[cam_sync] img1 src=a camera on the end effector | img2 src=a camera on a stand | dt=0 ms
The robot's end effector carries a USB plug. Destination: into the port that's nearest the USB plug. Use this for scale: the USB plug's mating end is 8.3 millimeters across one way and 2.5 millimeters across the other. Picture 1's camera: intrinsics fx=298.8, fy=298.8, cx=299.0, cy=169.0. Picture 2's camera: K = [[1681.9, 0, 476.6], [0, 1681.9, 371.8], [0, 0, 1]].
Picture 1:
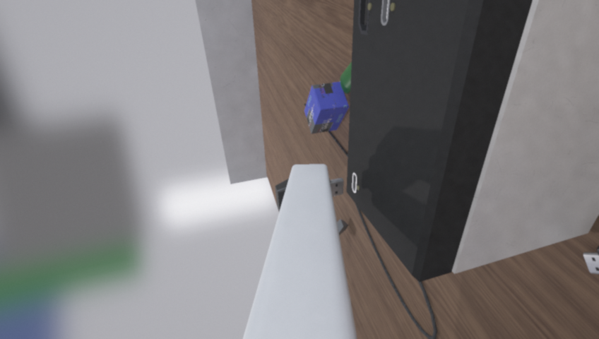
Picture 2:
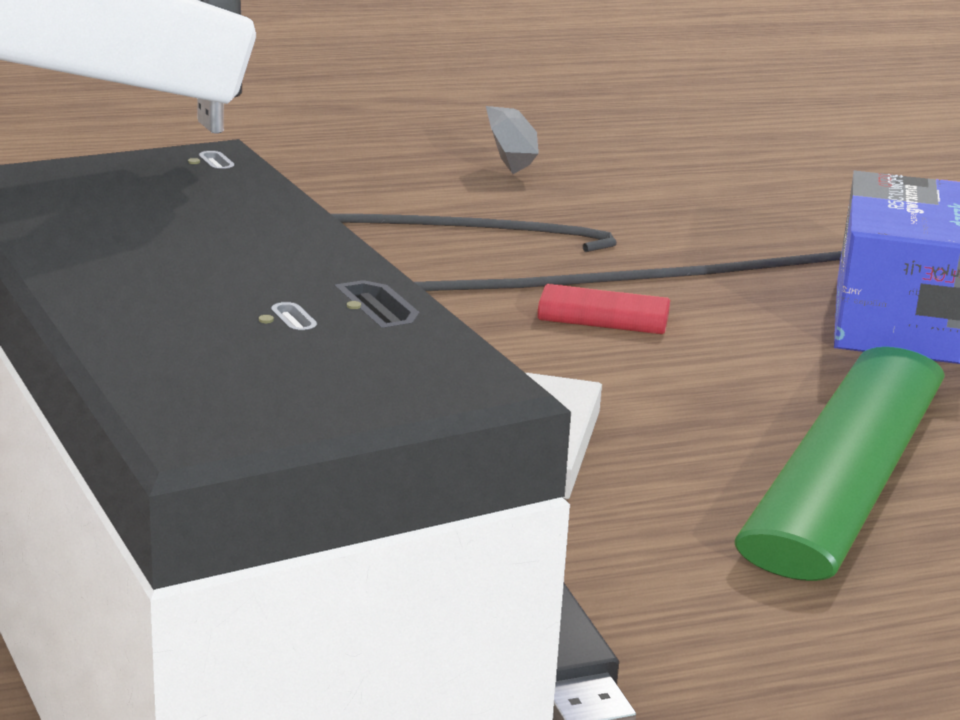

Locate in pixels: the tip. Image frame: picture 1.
(342, 186)
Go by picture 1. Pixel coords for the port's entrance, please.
(354, 182)
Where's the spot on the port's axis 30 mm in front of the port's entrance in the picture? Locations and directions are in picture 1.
(289, 196)
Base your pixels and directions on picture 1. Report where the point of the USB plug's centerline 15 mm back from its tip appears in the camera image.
(309, 192)
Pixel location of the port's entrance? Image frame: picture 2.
(216, 159)
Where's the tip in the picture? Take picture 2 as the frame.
(210, 126)
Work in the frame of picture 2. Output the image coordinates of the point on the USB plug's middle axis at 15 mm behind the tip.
(208, 41)
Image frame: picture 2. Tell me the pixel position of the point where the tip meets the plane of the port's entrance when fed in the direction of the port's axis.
(211, 161)
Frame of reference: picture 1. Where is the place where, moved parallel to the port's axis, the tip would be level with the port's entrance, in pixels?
(355, 183)
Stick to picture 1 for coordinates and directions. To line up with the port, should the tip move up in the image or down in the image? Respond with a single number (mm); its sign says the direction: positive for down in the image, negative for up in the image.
0
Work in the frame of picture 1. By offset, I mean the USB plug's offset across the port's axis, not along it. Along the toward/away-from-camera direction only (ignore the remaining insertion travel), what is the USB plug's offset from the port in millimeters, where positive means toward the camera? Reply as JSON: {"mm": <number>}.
{"mm": 1}
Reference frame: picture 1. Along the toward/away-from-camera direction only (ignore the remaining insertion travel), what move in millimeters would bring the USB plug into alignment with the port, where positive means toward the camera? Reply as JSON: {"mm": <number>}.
{"mm": -1}
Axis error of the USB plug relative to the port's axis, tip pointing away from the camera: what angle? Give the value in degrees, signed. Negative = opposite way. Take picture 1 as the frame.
0
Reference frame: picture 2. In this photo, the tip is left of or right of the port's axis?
Left
